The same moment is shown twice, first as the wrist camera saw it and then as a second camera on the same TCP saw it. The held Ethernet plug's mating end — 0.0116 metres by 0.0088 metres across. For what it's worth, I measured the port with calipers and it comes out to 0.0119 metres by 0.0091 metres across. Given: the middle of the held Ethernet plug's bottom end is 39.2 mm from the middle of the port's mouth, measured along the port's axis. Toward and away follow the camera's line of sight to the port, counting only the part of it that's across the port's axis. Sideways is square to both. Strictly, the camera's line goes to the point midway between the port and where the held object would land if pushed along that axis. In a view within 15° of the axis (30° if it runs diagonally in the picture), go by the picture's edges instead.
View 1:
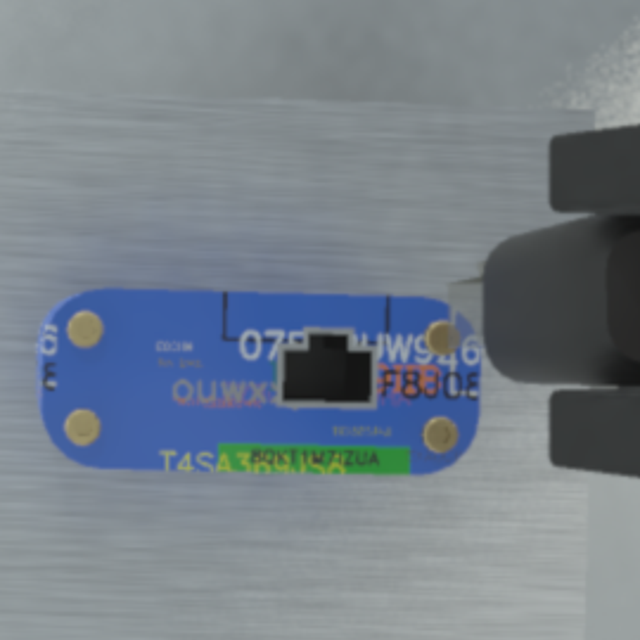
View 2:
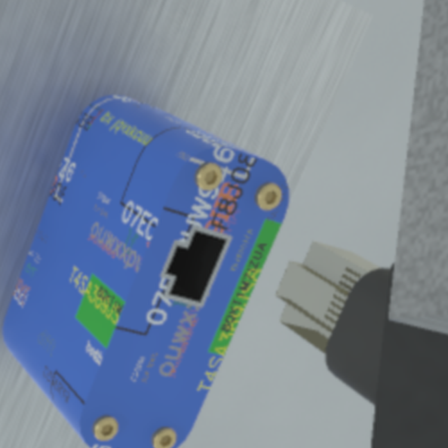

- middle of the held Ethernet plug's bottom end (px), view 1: [501, 315]
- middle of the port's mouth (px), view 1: [327, 376]
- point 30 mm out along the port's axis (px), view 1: [387, 387]
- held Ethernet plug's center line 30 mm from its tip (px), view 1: [626, 301]
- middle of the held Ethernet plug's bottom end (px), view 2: [314, 285]
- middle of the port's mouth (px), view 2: [197, 266]
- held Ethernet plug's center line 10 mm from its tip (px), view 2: [356, 312]
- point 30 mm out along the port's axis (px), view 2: [294, 334]
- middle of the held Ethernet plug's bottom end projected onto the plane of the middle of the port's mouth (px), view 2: [179, 202]
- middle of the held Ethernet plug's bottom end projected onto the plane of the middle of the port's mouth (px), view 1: [399, 315]

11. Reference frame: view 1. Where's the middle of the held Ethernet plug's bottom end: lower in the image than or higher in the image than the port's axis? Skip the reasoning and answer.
higher

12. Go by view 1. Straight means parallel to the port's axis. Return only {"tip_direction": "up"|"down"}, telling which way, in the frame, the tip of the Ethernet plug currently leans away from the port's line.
{"tip_direction": "down"}

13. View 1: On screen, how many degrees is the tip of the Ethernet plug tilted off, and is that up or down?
2.2°, down

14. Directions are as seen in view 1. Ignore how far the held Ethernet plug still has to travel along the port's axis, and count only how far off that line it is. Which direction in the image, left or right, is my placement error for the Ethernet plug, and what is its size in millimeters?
Right, 9.7 mm

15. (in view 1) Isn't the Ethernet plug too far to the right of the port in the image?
Yes
